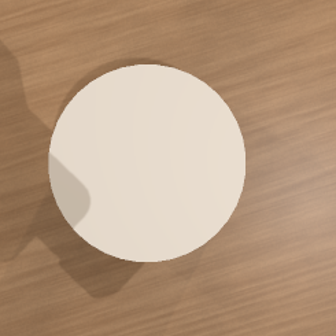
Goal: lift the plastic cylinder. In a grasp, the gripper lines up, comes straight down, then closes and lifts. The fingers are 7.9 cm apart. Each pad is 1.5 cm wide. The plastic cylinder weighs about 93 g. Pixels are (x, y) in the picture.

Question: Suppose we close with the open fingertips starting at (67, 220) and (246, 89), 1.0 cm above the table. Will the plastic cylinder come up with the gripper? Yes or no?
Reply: Yes
